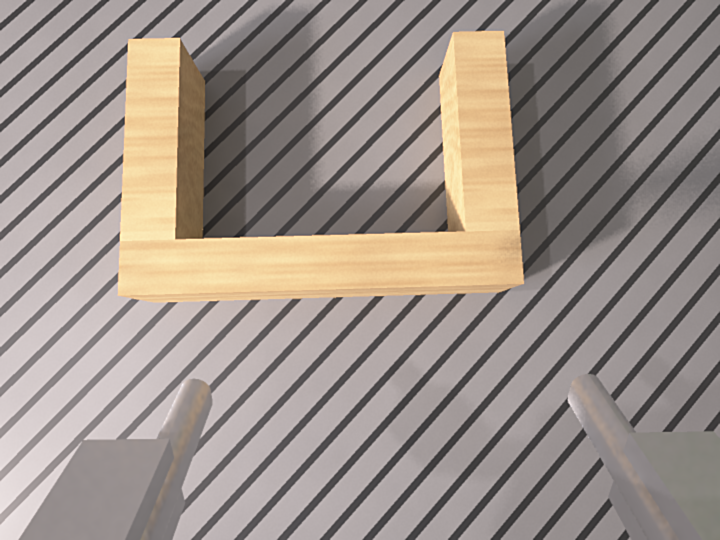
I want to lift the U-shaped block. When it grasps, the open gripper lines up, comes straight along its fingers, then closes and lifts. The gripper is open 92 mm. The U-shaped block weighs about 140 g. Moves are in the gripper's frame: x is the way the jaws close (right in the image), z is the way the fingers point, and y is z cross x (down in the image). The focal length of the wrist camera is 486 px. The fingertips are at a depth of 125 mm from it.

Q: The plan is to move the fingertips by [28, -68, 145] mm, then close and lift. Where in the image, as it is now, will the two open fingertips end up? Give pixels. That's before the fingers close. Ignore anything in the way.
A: [333, 64] and [531, 63]

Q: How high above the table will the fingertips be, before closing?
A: 11 mm

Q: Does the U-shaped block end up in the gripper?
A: Yes

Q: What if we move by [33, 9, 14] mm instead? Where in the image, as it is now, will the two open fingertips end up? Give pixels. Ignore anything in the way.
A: [342, 383] and [656, 380]

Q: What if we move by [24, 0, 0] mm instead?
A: [305, 393] and [660, 388]

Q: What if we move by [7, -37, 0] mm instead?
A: [222, 264] and [632, 260]

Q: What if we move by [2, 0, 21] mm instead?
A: [235, 345] and [545, 341]

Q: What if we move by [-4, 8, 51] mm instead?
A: [239, 316] and [495, 313]

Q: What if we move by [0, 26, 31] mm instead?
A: [246, 392] and [517, 389]

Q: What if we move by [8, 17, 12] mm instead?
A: [259, 411] and [570, 407]
